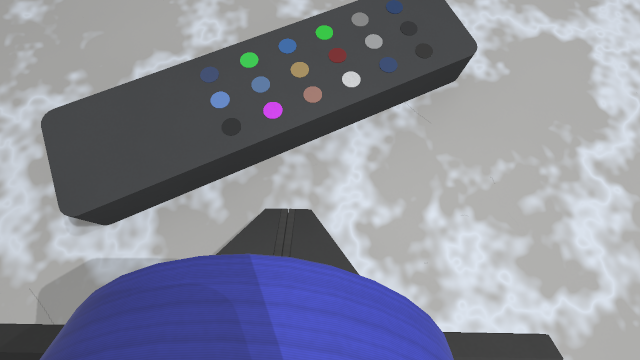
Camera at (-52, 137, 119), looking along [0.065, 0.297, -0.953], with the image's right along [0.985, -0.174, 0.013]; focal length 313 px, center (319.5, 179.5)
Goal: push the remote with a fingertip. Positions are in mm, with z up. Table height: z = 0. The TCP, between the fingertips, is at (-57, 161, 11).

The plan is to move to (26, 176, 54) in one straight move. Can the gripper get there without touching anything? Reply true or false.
true

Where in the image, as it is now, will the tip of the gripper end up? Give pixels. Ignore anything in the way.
(595, 62)

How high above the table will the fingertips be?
54 mm
